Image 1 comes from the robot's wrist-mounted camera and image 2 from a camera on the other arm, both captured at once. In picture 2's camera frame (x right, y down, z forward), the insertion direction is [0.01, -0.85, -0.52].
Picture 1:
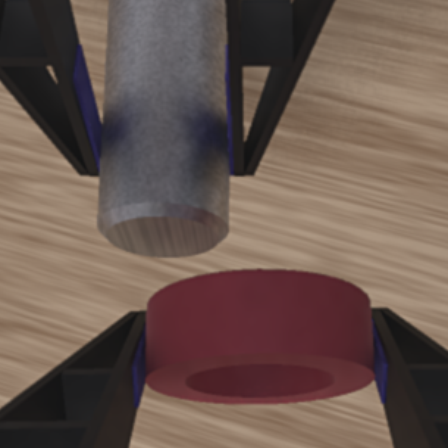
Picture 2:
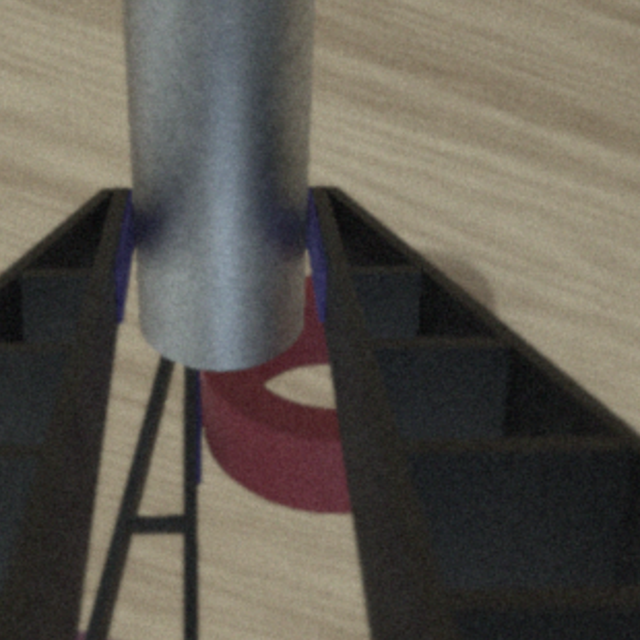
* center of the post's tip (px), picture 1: (163, 238)
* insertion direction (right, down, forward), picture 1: [0.00, -0.96, 0.27]
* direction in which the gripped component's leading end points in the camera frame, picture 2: [-0.01, -0.86, -0.51]

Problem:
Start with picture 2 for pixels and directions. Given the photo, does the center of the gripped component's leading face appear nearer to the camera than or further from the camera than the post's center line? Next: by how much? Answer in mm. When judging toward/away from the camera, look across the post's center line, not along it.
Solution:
further, 7.0 mm
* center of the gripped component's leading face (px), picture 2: (332, 349)
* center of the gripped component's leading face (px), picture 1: (258, 306)
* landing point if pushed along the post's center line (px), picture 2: (335, 294)
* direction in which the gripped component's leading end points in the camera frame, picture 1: [-0.02, -0.96, 0.28]
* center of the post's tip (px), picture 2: (221, 326)
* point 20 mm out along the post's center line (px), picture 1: (159, 370)
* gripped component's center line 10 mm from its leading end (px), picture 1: (260, 370)

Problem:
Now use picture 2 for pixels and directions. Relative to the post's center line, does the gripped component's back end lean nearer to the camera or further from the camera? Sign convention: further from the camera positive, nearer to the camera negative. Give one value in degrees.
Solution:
-1
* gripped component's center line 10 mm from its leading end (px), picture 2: (330, 409)
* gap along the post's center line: 8.7 mm

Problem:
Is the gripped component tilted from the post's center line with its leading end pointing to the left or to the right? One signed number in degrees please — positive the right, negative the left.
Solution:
-1

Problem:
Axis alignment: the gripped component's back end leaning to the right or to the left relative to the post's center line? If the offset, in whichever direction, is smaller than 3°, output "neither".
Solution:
neither
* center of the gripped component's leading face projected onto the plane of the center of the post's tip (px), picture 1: (258, 253)
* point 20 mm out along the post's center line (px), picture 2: (222, 450)
